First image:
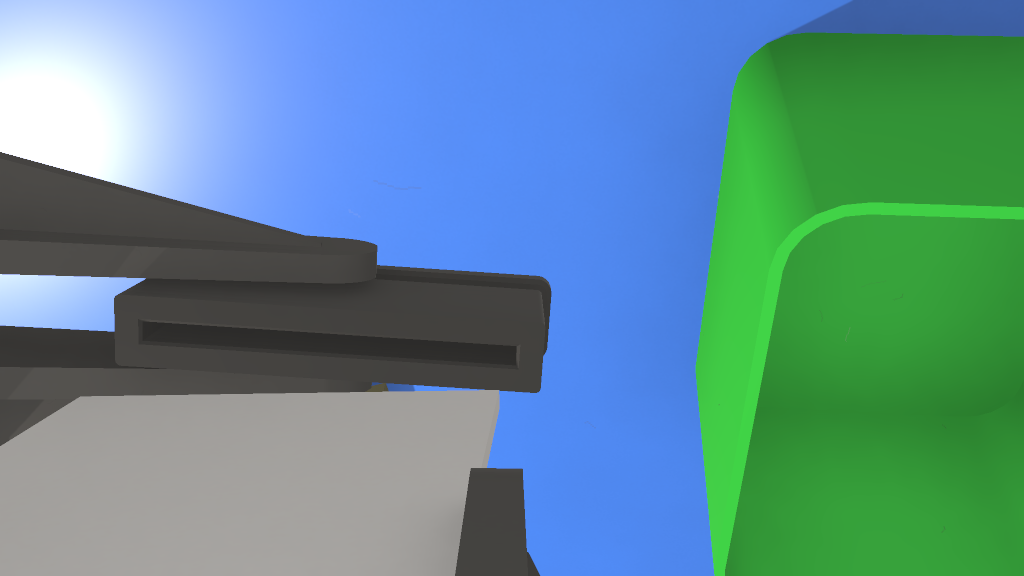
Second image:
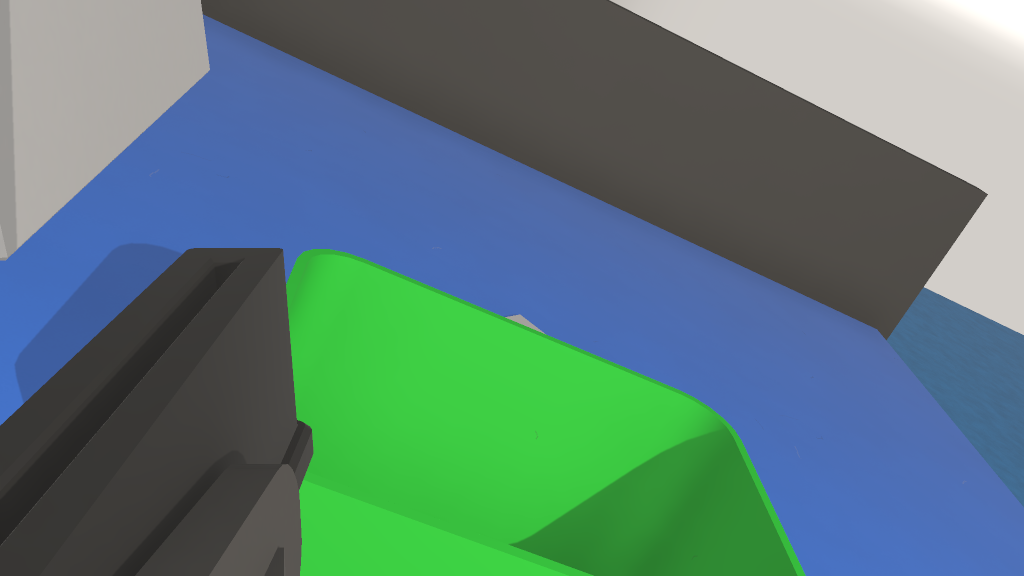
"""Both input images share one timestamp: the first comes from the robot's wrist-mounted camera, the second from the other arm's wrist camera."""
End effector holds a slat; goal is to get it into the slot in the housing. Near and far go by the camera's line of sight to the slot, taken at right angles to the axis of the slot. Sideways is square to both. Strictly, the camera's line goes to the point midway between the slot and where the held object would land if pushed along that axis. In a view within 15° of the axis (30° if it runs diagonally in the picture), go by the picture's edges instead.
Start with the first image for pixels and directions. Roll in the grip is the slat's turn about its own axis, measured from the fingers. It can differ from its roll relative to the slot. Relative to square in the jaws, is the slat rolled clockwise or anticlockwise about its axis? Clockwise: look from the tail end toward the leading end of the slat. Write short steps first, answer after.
Across its leading end, its midline runs from (82, 404) to (499, 398)
Square in the fingers, that would run from (81, 394) to (499, 407)
So it's rolled about 3° anticlockwise
Answer: anticlockwise
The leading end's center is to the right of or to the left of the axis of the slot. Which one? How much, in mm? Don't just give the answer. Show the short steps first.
Leading end at (288, 401), slot at (329, 344)
Gap along the axis ≈ 17.1 mm
Pushed straight in, it lands at (317, 359)
Its miss has a component of 12.4 px to the left
Scale that way ≈ 7.51 px/mm
Offset = 12.4 / 7.51 = 1.7 mm
Answer: left, 1.7 mm
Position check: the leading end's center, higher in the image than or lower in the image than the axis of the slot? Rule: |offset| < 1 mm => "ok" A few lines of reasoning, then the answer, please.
Leading end at (288, 401), slot at (329, 344)
Gap along the axis ≈ 17.1 mm
Pushed straight in, it lands at (317, 359)
Its miss has a component of 15.0 px toward the bottom of the picture
Scale that way ≈ 7.25 px/mm
Offset = 15.0 / 7.25 = 2.1 mm
Answer: lower
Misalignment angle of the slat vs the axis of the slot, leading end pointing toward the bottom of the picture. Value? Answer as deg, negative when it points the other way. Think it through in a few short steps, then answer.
Leading end at (288, 401)
30 mm back along its center line: (191, 507)
If it were straight, that would be at (209, 514)
The difference has a component of 6.8 px toward the top of the picture
At about 10.79 px/mm, that's 6.8 / 10.79 = 0.6 mm
Its tail end leans asin(0.6 / 30) = 1° that way, so its leading end points toward the bottom of the picture
Answer: +1
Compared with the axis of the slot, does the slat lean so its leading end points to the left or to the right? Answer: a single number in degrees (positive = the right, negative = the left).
+3
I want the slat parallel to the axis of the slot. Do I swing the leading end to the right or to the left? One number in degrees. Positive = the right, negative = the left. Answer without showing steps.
-3
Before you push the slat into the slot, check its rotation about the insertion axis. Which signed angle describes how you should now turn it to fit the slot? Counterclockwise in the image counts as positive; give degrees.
-6°
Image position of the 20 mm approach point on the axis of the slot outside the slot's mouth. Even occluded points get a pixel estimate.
(296, 392)
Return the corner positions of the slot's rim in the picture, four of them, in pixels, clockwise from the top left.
(141, 322), (517, 347), (515, 366), (141, 341)
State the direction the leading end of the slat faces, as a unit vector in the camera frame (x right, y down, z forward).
[0.05, -0.19, 0.98]
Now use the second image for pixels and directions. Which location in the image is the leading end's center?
(128, 135)
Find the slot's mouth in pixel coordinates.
(136, 359)
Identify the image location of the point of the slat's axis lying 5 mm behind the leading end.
(115, 60)
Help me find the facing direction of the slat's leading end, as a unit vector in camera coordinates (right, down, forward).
[0.02, 0.93, 0.38]
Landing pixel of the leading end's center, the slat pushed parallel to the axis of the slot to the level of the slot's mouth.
(158, 367)
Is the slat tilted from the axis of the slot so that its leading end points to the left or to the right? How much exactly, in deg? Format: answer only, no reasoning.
right, 2 degrees
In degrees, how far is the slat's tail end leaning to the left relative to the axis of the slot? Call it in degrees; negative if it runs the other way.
+2
